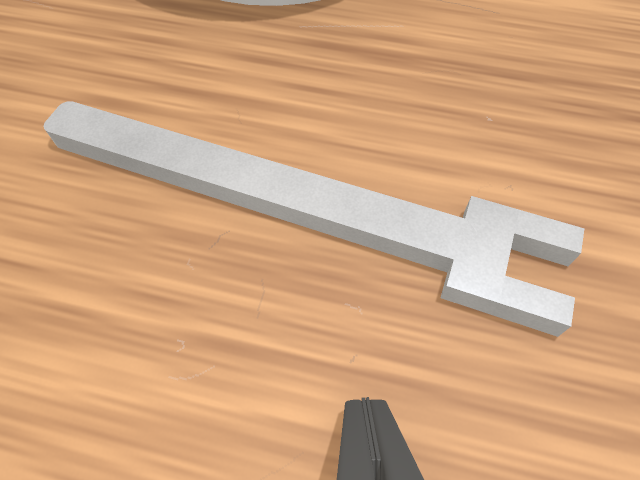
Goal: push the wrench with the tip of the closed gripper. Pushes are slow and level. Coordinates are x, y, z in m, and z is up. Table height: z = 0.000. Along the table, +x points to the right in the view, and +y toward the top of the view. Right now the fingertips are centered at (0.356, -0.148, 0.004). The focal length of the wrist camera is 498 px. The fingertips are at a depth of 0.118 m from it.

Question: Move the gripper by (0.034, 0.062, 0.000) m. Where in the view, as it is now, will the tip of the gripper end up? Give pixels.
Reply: (469, 192)

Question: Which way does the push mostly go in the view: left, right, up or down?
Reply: up

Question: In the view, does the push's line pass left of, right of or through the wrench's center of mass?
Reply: Right of it

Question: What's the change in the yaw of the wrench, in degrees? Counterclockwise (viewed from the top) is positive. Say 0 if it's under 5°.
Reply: 19

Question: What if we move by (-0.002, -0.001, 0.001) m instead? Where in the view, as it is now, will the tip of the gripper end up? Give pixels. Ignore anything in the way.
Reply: (356, 415)
